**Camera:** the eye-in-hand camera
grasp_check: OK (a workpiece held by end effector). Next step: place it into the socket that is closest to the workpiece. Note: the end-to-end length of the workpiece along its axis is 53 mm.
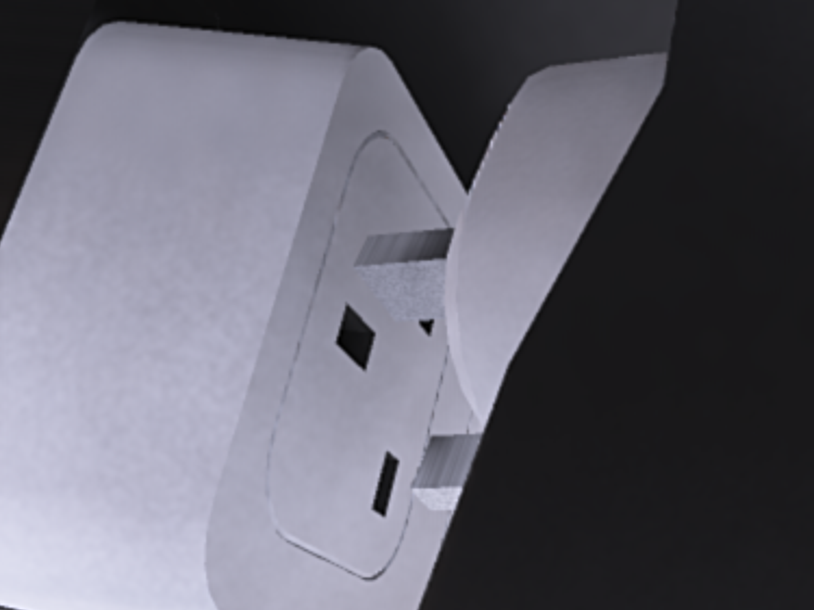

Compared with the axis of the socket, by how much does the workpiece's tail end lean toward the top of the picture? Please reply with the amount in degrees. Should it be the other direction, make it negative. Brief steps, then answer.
Tip at (416, 329)
10 mm back along its center line: (506, 322)
If it were straight, that would be at (515, 339)
The difference has a component of 15.0 px toward the top of the picture
At about 10.01 px/mm, that's 15.0 / 10.01 = 1.5 mm
Its tail end leans asin(1.5 / 10) = 9° that way, so its tip points toward the bottom of the picture
Answer: +9
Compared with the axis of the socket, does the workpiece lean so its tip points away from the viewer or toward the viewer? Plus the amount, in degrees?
away, 13°
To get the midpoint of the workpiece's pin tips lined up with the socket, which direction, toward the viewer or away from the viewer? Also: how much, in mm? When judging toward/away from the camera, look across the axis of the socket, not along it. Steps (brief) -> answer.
Tip at (416, 329), socket at (381, 363)
Gap along the axis ≈ 6.7 mm
Pushed straight in, it lands at (350, 322)
Its miss has a component of 35.7 px toward the viewer
Scale that way ≈ 3.97 px/mm
Offset = 35.7 / 3.97 = 9.0 mm
Answer: away, 9.0 mm
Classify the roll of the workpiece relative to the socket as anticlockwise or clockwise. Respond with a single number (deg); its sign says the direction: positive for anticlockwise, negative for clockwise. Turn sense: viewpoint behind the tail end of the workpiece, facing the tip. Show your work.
Across its tip, its midline runs from (365, 446) to (459, 228)
Matched to the socket, that would run from (391, 465) to (439, 205)
So it's rolled about 17° clockwise
Answer: -17
